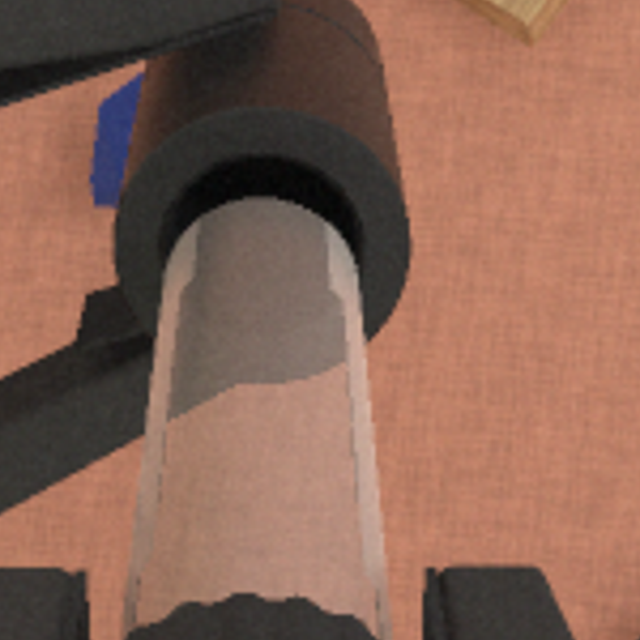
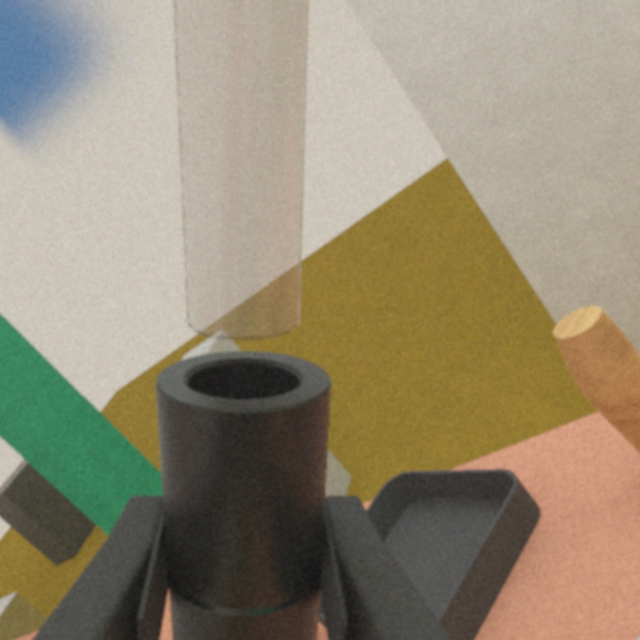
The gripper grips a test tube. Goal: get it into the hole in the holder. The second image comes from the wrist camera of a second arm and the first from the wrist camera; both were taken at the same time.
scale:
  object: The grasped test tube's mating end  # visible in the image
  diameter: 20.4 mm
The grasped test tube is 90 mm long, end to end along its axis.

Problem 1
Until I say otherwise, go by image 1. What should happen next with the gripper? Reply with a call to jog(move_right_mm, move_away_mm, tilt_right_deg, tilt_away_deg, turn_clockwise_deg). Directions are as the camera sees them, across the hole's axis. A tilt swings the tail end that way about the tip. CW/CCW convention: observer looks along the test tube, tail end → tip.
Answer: jog(0.0, 0.0, 0, 0, 0)

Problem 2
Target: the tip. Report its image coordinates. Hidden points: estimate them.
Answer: (261, 286)

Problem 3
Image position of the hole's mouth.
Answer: (261, 251)

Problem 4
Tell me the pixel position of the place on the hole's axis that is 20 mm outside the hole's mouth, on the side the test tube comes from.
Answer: (260, 326)

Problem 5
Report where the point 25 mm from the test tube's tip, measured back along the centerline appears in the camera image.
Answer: (259, 390)

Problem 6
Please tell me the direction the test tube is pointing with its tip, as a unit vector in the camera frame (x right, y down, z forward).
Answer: [-0.01, -0.45, 0.89]

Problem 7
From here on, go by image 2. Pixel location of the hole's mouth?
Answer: (243, 377)

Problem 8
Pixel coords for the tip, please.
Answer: (243, 326)

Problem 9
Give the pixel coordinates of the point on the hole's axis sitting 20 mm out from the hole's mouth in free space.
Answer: (242, 268)

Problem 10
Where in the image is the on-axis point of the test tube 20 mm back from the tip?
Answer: (242, 209)

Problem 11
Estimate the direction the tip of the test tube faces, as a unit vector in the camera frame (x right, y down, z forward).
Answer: [0.00, 0.91, 0.43]

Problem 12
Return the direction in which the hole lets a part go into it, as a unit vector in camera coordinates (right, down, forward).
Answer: [0.00, 0.91, 0.43]

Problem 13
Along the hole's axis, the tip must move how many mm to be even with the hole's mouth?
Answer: 9.8 mm

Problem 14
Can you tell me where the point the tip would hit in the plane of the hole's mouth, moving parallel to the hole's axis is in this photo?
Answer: (243, 377)

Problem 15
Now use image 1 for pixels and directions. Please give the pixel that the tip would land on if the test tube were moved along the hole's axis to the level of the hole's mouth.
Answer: (261, 251)
